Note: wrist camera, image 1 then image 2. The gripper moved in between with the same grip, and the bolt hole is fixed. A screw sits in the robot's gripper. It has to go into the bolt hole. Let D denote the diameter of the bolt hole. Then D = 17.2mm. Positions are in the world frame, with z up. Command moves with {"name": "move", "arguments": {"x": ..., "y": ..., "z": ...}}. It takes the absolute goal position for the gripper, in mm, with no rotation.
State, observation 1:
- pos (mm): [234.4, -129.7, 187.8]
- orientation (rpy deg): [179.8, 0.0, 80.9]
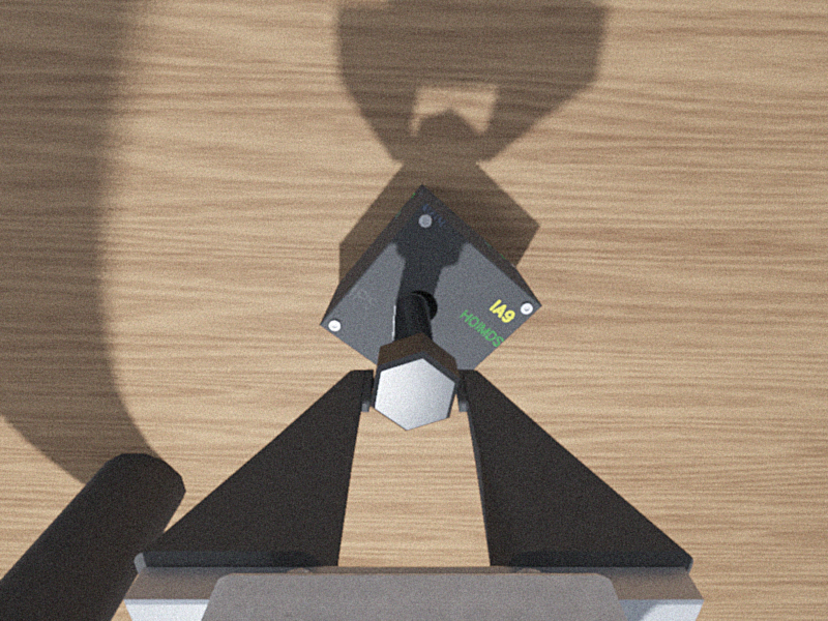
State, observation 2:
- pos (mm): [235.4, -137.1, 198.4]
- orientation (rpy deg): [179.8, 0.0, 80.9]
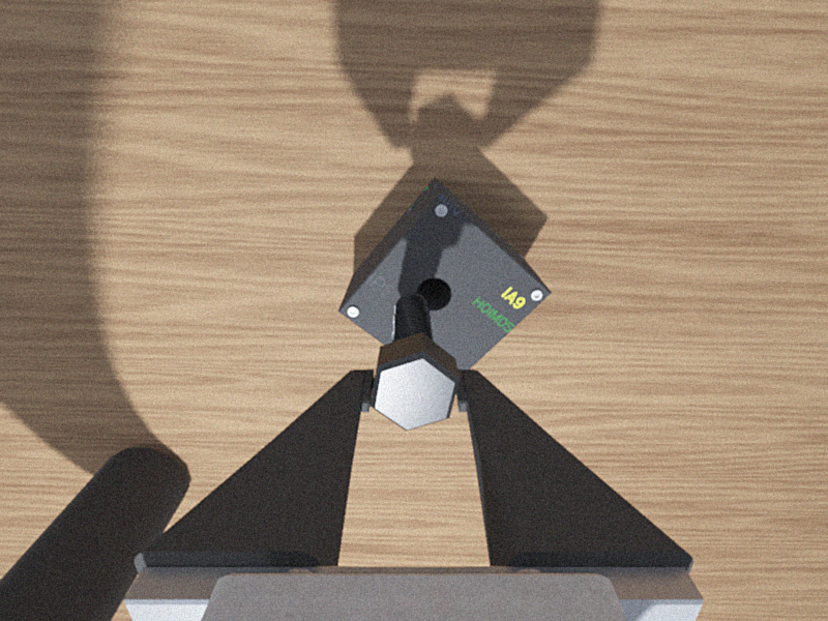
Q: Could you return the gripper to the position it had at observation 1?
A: {"name": "move", "arguments": {"x": 234.4, "y": -129.7, "z": 187.8}}
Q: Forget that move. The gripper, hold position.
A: {"name": "move", "arguments": {"x": 235.4, "y": -137.1, "z": 198.4}}
